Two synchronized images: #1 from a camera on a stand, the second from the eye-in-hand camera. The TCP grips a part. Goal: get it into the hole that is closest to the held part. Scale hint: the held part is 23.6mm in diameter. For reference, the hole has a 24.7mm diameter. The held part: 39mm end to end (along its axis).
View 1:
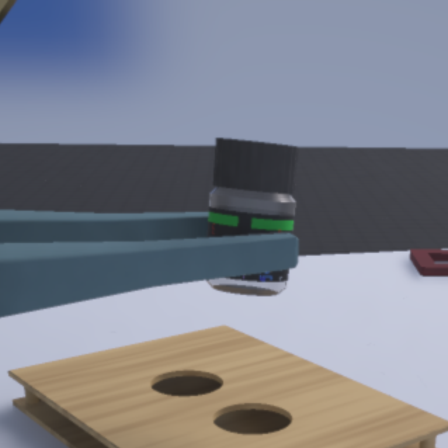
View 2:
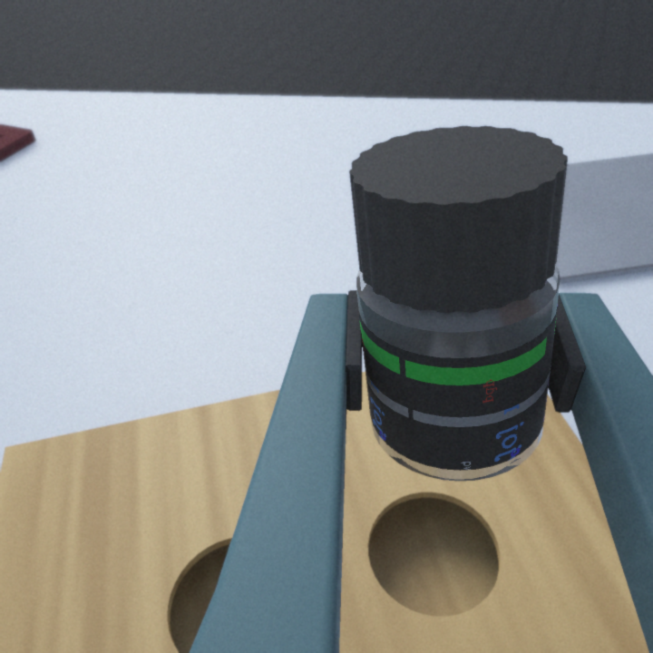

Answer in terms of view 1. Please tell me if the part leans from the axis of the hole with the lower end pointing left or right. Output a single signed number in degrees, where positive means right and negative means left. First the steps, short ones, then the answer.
Lower end at (245, 290)
30 mm back along its center line: (254, 177)
If it were straight, that would be at (244, 178)
The difference has a component of 9.8 px right
At about 3.71 px/mm, that's 9.8 / 3.71 = 2.6 mm
Its tail end leans asin(2.6 / 30) = 5° that way, so its lower end points left
Answer: -5
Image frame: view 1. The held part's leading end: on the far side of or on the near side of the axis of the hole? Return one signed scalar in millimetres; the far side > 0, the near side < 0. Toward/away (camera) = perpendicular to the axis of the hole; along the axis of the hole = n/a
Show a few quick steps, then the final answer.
View 1: lower end at (245, 290), hole at (252, 418)
View 2: lower end at (454, 425), hole at (433, 549)
Let g be the gap along the axis, d the offset away from view 1's camera, and s the offset to the right in view 1
s ≈ -1.9 mm
In view 1 it looks 36.3 mm out along the axis: 0.92 g + 0.39 d = 36.3
In view 2 it looks 0.4 mm across the axis (right is positive): -0.99 d + 0.12 s = 0.4
Solving: g = 39.7 mm, d = -0.6 mm
Answer: -0.6
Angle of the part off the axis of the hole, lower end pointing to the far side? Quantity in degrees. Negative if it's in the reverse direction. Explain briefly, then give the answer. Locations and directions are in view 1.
If it were straight, the part would be seen about 75° from end-on
It's seen about 82° from end-on
Its tail end leans 82 - 75 = 7° to the far side, so its lower end points to the near side
Answer: -7
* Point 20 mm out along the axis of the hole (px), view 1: (252, 356)
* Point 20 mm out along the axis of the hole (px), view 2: (442, 490)
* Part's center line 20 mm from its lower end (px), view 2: (454, 308)
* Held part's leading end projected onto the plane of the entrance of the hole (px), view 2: (433, 559)
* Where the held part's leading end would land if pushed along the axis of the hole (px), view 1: (246, 419)
